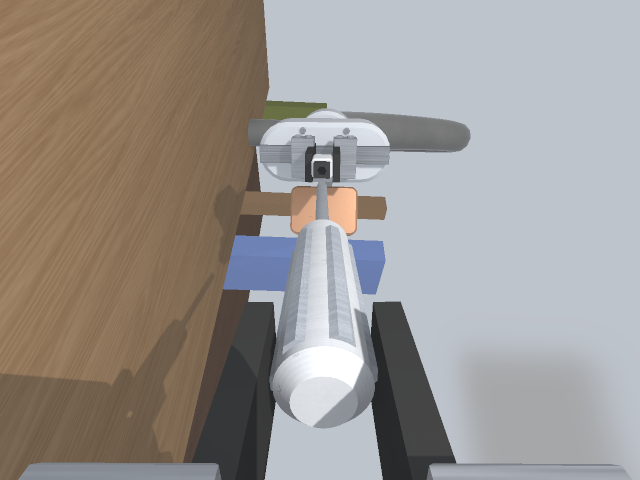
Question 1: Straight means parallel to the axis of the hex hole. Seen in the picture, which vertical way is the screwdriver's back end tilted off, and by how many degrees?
Up, 1.7°
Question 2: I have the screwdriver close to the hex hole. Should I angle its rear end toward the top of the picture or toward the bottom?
Bottom
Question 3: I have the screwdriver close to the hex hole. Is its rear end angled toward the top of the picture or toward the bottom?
Top
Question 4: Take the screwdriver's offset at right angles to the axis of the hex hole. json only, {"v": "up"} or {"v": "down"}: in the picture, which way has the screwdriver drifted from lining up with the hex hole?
{"v": "down"}
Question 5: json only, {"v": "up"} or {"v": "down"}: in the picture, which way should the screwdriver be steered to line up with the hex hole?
{"v": "up"}
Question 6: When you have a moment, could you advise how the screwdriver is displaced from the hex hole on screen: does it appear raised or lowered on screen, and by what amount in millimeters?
Lowered, 1.1 mm
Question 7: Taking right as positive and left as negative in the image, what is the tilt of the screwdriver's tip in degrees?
-1.8°
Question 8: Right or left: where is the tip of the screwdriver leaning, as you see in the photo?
left
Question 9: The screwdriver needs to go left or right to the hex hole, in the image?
Left
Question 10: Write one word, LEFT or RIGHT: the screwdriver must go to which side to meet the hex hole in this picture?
LEFT
